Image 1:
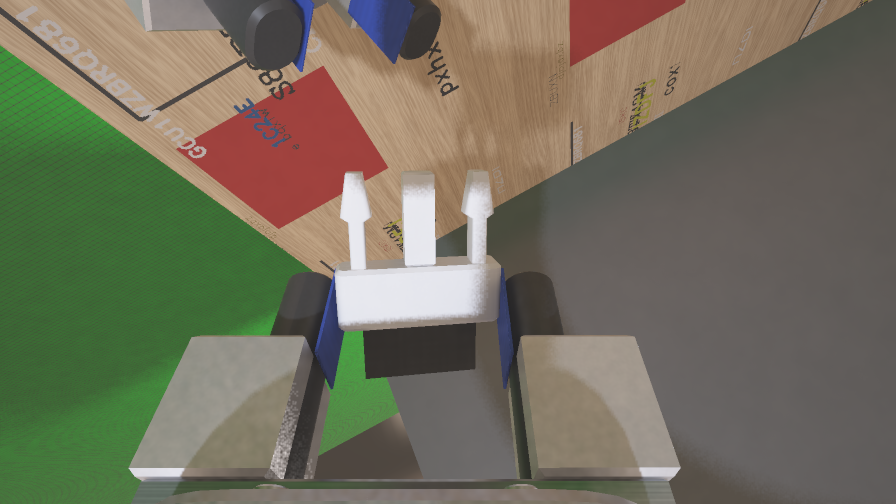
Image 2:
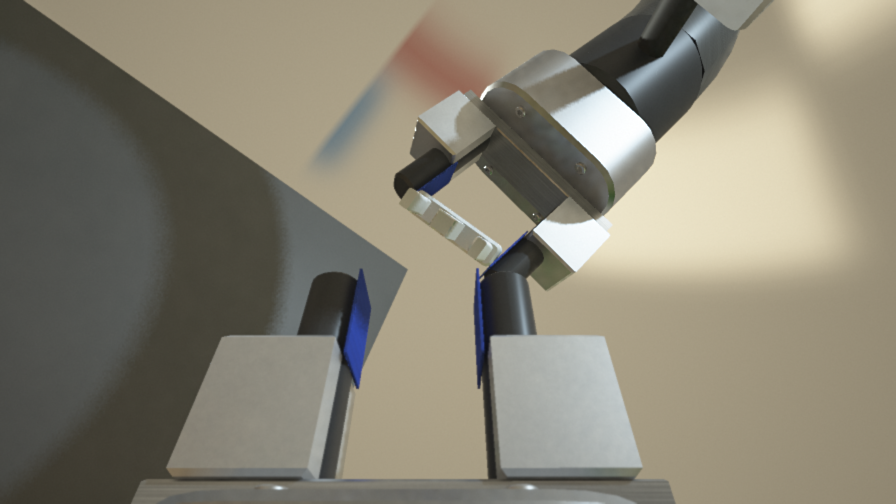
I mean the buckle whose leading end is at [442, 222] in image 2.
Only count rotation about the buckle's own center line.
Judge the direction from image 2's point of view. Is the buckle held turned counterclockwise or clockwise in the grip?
counterclockwise

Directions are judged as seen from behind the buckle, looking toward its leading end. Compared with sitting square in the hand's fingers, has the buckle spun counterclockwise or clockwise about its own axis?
clockwise

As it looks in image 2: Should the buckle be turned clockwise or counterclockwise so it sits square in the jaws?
clockwise
